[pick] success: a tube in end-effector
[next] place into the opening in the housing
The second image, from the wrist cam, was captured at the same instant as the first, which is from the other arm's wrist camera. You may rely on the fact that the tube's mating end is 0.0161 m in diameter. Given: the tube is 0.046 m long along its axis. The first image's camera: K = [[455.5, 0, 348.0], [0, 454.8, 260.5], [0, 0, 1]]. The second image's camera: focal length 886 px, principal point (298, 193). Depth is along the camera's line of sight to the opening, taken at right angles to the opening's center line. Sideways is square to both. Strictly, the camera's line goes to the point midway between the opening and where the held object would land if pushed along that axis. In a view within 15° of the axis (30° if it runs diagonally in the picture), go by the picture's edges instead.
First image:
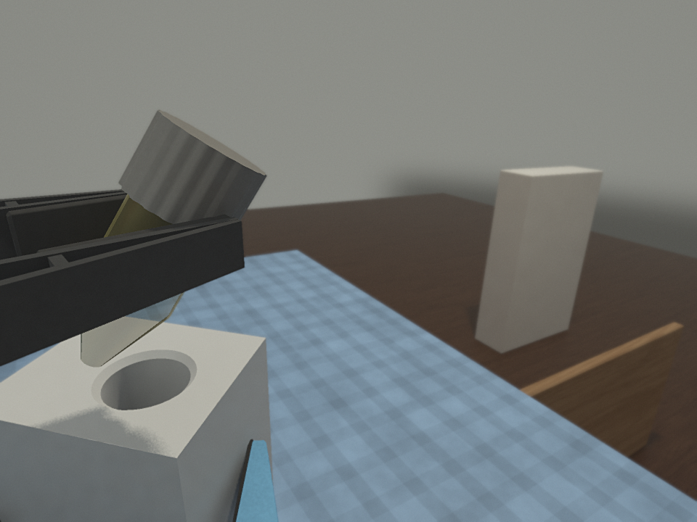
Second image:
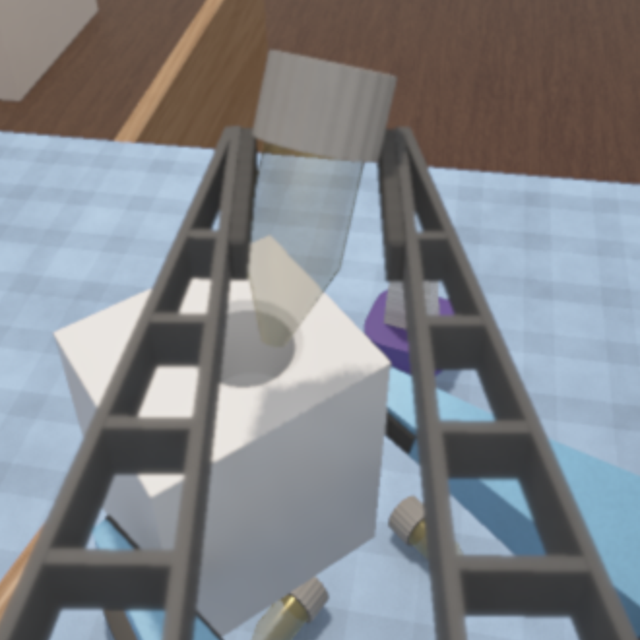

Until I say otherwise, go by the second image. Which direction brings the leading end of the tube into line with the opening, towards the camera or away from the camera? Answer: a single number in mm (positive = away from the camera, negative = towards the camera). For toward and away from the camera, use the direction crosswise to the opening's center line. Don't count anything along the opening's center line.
10.7

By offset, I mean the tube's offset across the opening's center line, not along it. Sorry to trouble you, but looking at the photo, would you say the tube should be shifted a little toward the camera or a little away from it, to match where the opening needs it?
away

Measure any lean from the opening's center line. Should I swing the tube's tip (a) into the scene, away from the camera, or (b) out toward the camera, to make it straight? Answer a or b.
a

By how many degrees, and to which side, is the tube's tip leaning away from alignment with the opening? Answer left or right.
14.7 degrees, left

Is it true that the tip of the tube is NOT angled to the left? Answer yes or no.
no

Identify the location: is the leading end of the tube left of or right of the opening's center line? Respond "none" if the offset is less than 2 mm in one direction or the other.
right

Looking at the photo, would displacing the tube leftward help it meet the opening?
Yes
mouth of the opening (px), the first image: (146, 376)
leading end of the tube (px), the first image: (92, 360)
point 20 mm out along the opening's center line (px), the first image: (131, 294)
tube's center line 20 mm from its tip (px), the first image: (143, 269)
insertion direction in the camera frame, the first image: [-0.03, 0.92, 0.38]
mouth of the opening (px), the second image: (245, 342)
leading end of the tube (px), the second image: (273, 342)
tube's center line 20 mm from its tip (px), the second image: (298, 224)
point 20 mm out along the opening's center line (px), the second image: (239, 262)
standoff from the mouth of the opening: 12.0 mm
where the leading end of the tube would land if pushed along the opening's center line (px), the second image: (275, 388)
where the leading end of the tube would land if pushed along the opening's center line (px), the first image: (103, 412)
